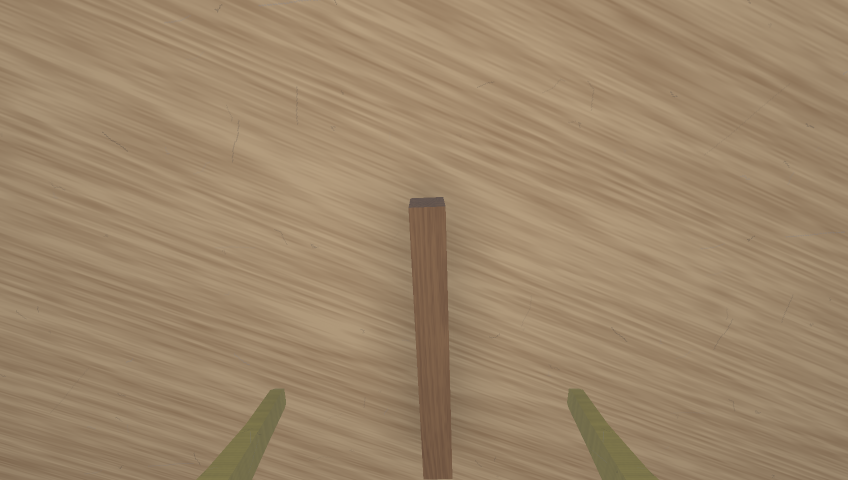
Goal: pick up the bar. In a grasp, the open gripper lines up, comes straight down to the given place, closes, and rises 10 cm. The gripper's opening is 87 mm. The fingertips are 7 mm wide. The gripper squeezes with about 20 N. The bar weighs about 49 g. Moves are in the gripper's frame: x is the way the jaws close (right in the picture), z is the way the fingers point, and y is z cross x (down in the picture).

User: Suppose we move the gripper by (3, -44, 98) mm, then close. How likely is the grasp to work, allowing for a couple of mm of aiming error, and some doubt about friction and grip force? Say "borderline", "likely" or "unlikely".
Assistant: borderline

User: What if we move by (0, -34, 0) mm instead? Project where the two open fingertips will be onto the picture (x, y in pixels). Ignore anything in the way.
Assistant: (271, 295) and (581, 294)

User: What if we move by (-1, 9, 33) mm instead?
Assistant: (315, 358) and (533, 357)

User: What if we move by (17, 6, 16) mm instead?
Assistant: (350, 377) and (597, 377)

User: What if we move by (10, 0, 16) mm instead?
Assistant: (330, 364) and (580, 364)

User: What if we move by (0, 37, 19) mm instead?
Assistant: (313, 442) and (539, 442)

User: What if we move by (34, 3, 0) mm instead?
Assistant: (395, 404) and (676, 403)
